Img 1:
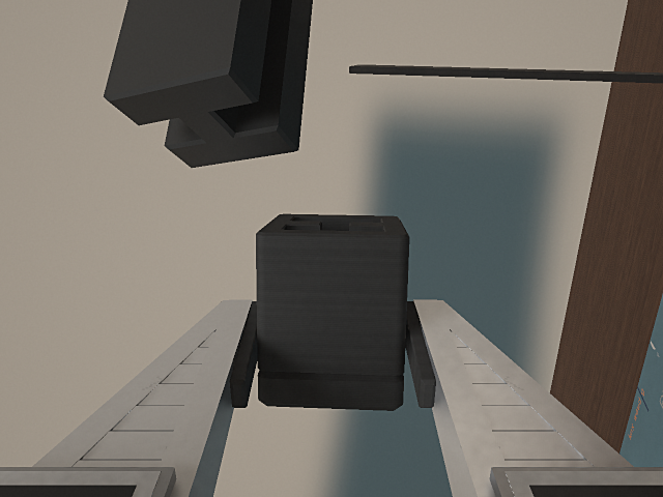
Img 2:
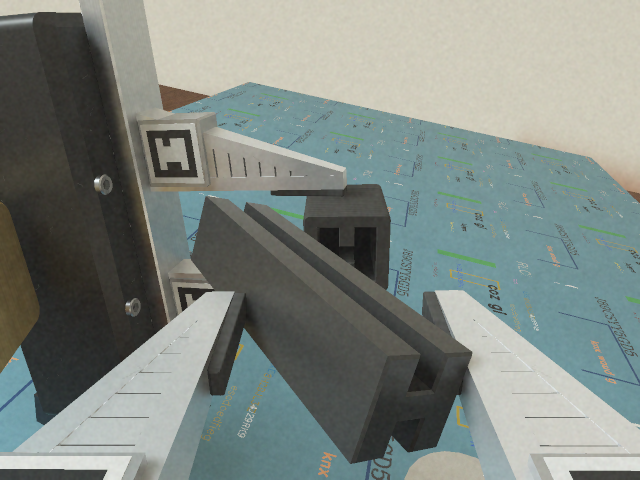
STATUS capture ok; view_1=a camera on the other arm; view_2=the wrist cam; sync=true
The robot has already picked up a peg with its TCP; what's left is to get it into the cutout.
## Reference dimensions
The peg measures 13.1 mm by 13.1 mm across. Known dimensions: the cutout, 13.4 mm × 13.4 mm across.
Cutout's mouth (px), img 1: (335, 223)
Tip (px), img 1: (207, 128)
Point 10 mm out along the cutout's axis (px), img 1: (336, 152)
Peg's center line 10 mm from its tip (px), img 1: (221, 44)
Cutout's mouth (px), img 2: (346, 255)
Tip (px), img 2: (228, 231)
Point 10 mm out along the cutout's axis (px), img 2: (348, 275)
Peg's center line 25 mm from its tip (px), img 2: (284, 283)
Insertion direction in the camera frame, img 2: [0.02, -0.39, 0.92]
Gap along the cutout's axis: 12.3 mm
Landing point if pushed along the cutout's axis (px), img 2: (239, 210)
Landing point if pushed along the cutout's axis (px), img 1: (210, 254)
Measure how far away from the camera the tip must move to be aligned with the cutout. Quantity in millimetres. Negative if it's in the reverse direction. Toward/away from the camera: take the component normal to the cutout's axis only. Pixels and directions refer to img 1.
22.1
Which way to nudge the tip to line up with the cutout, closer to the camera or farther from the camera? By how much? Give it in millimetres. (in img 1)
22.1 mm farther
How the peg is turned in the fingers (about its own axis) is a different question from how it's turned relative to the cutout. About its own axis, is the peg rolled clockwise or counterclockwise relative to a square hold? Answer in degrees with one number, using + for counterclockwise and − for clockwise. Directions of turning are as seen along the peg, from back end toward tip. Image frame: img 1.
-20
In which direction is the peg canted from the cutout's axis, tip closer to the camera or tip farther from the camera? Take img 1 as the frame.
Closer
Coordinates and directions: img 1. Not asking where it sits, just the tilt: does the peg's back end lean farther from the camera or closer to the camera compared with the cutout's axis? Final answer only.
Farther
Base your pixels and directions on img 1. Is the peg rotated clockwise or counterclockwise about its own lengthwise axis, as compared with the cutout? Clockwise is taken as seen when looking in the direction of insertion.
Clockwise
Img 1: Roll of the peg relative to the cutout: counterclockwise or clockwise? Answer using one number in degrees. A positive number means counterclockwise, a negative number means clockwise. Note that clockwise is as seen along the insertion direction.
-19
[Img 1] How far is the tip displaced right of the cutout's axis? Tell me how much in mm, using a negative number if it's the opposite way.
-14.6
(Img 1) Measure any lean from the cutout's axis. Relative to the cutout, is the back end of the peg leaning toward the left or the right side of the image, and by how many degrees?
Toward the right side, 5 degrees
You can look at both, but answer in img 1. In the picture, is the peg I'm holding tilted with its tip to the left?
Yes
